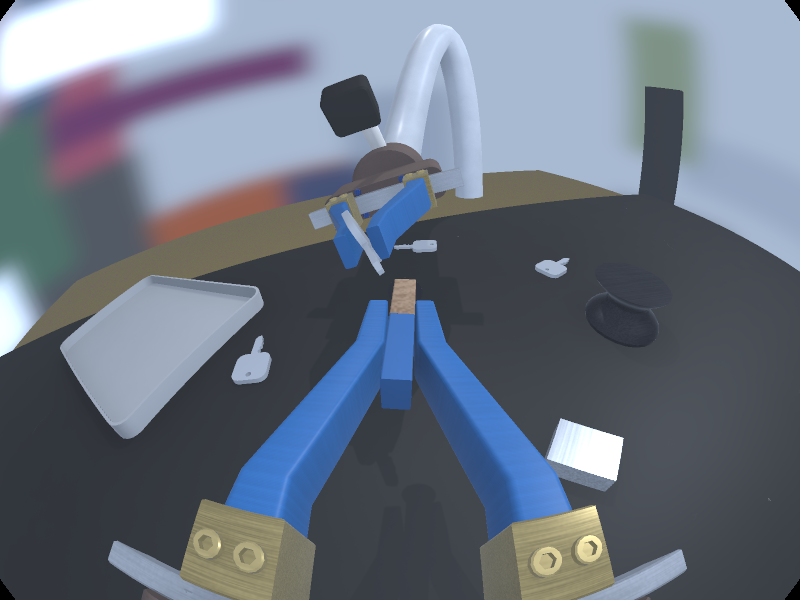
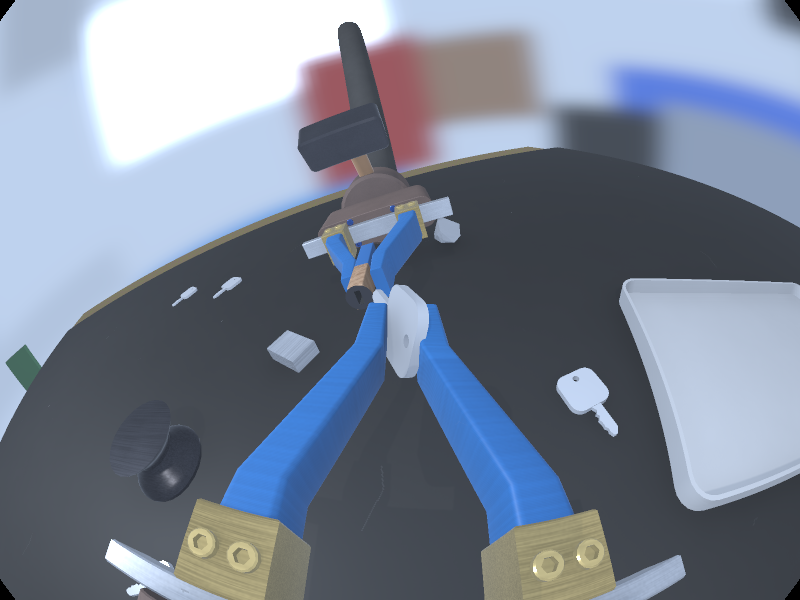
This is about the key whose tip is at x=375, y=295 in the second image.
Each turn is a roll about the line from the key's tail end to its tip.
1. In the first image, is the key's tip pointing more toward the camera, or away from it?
toward
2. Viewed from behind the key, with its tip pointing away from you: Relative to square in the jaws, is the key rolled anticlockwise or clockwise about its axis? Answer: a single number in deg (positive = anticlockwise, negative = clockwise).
-10
